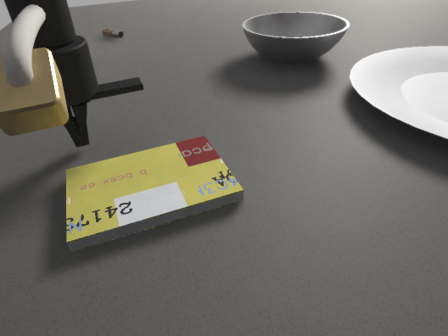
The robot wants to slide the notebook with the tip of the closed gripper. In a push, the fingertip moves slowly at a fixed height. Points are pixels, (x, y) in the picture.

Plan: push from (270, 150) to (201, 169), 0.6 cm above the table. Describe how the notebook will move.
It slides along with almost no turn.
